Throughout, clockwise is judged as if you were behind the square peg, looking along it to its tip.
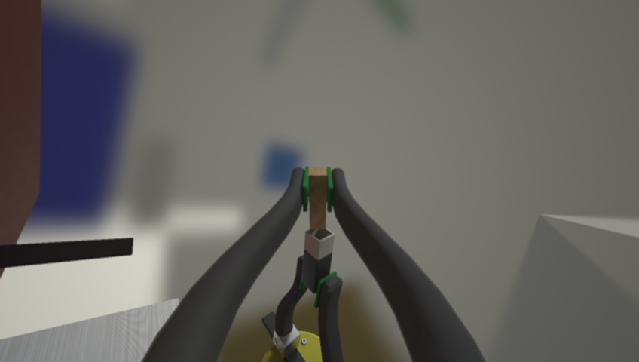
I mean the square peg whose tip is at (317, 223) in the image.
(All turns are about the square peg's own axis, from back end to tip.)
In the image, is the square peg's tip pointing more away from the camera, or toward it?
Away
